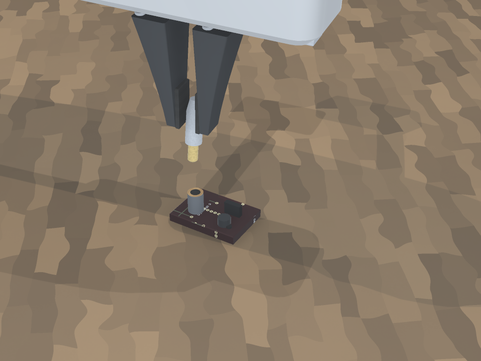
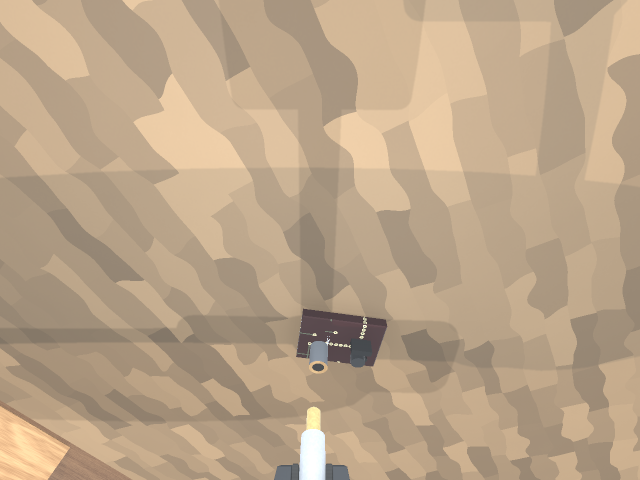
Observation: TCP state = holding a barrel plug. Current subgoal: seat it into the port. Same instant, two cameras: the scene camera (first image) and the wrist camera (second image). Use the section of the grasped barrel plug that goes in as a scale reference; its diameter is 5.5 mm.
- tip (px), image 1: (192, 160)
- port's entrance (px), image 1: (195, 192)
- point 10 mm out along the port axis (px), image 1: (194, 177)
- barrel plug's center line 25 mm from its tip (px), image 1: (194, 118)
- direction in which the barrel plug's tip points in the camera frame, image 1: [-0.07, 0.87, 0.50]
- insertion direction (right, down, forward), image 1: [0.00, 0.83, 0.56]
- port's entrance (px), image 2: (318, 367)
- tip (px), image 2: (313, 409)
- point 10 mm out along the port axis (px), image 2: (317, 386)
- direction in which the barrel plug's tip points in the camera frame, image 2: [0.00, -0.40, 0.92]
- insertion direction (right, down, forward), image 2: [0.04, -0.49, 0.87]
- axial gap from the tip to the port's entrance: 20.4 mm
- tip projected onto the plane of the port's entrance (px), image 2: (316, 367)
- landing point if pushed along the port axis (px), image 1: (193, 191)

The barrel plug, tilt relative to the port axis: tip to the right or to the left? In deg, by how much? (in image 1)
left, 4°

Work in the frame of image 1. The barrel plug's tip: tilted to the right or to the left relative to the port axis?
left

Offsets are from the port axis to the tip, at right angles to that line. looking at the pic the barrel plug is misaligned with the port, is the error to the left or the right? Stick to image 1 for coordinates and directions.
to the left

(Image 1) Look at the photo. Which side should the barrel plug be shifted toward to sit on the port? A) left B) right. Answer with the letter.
B

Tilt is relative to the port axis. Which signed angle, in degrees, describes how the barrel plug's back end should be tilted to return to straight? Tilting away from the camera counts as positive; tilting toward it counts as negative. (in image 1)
-4°

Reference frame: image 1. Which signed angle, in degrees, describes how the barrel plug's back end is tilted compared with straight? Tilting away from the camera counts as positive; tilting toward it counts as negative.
+4°
